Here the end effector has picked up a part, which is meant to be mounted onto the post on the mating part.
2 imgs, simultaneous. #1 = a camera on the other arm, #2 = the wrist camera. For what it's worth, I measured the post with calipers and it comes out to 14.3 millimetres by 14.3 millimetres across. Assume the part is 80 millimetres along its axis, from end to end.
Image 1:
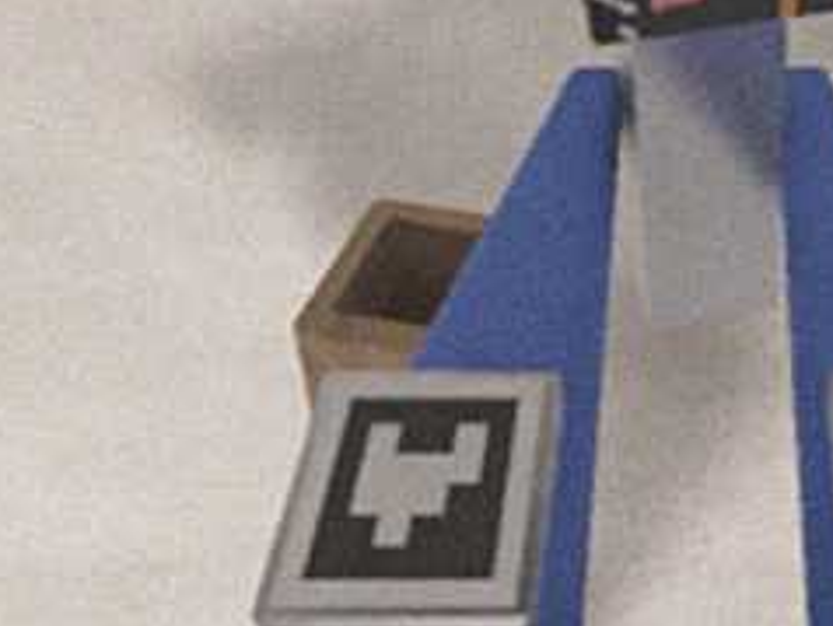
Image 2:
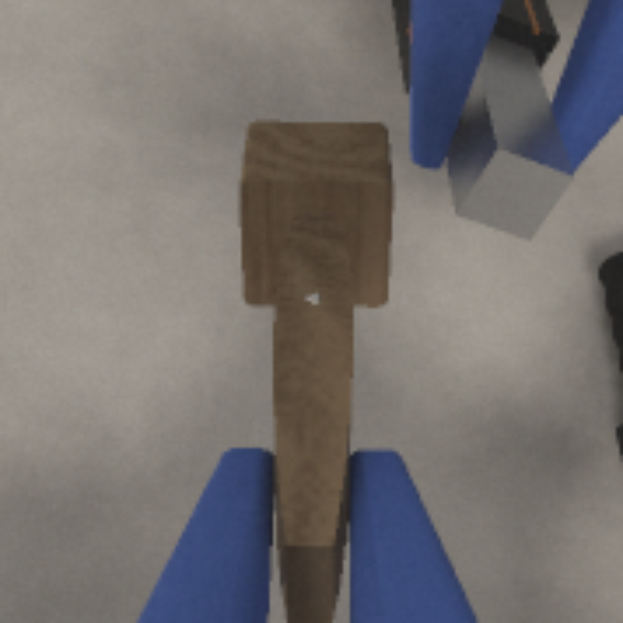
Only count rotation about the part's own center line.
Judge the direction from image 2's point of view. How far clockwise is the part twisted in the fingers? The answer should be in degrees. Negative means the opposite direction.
0
